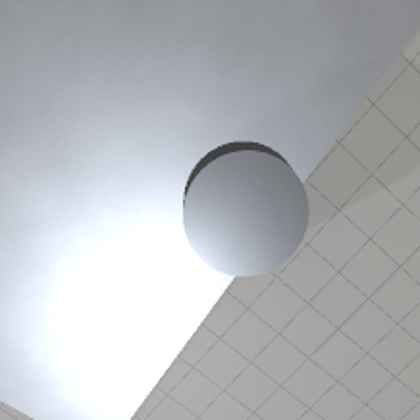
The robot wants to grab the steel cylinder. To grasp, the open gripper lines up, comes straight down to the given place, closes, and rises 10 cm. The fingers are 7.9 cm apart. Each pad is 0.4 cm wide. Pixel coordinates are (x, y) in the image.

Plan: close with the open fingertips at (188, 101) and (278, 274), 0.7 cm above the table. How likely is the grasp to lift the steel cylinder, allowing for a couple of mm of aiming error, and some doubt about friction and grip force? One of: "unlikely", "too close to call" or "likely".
likely
